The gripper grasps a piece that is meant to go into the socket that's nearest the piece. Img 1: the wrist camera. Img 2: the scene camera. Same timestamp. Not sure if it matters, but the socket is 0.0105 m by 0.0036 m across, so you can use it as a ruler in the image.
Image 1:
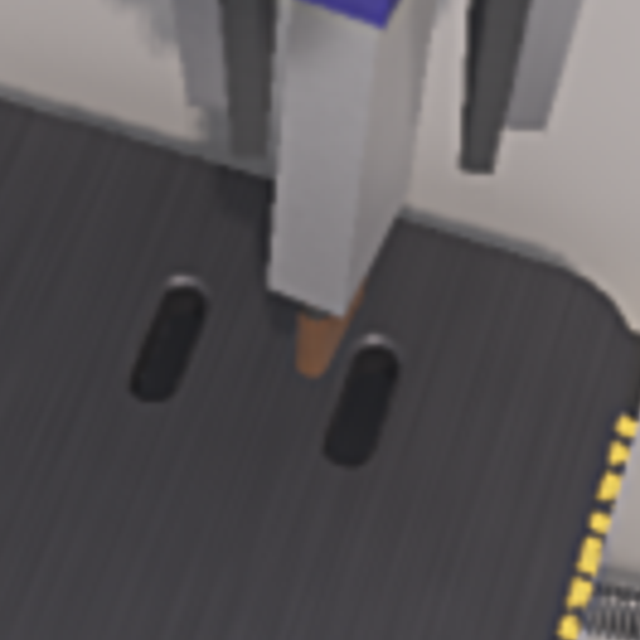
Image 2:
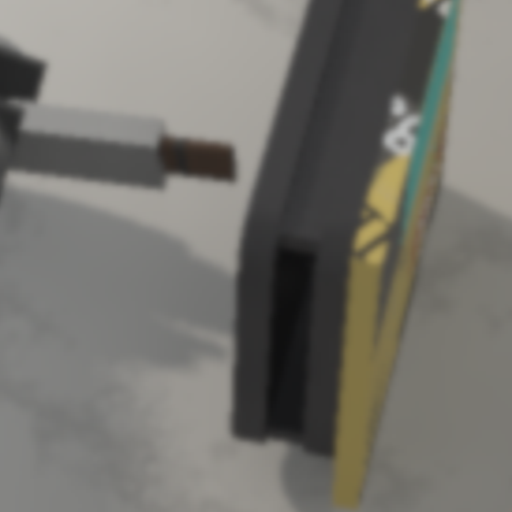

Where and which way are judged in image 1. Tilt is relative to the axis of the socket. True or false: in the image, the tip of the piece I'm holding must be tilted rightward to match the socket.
True
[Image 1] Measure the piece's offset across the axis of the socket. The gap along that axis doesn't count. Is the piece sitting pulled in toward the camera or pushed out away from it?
Pushed out away from the camera, 1 mm.
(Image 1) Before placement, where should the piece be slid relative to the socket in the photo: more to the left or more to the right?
It should be slid more to the right.
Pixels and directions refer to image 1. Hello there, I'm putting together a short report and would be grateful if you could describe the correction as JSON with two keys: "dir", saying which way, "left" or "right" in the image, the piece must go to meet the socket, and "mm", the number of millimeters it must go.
{"dir": "right", "mm": 3}
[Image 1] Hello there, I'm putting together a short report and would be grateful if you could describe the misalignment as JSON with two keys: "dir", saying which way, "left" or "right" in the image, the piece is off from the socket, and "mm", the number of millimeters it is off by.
{"dir": "left", "mm": 3}
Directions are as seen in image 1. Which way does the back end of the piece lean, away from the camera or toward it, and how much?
Away from the camera, 6 degrees.
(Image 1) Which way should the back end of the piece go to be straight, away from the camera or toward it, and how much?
Toward the camera, 6 degrees.
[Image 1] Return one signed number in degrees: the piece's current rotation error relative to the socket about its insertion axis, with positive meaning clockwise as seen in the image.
5
